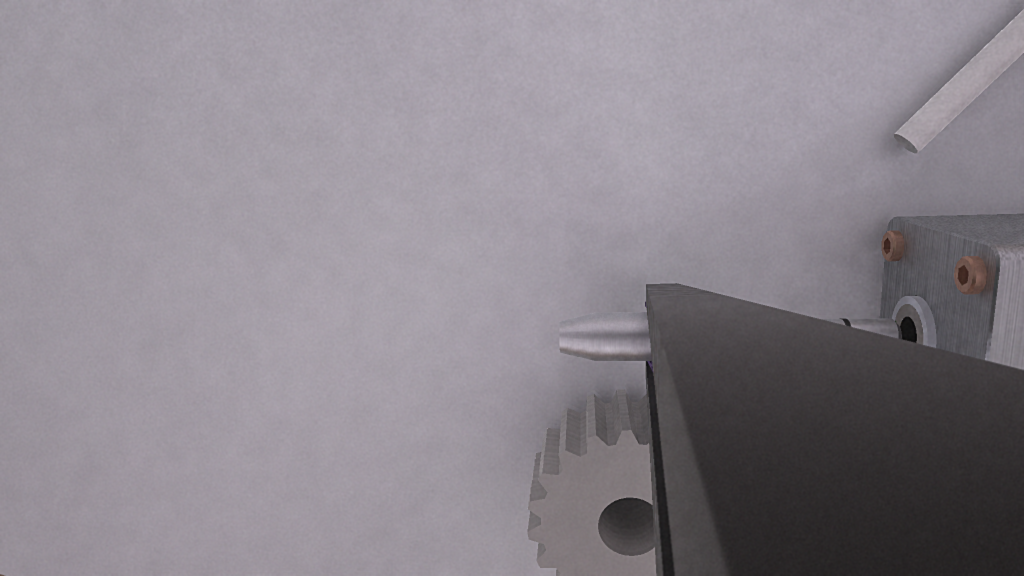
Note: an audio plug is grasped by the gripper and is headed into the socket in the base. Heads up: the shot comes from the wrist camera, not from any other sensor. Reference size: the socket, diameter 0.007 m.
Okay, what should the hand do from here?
It's lined up and straight, so push it straight in.
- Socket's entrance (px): [908, 335]
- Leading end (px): [896, 335]
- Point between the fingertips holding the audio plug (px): [659, 328]
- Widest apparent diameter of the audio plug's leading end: 24 px
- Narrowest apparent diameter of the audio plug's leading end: 10 px
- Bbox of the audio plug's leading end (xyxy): [891, 323, 901, 347]
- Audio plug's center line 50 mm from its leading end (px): [626, 336]
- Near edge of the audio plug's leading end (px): [901, 335]
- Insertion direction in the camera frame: [0.99, -0.02, -0.10]
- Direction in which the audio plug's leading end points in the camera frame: [0.99, -0.01, -0.11]
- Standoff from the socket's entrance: 2 mm
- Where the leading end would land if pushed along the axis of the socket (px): [908, 335]
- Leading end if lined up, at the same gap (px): [896, 335]
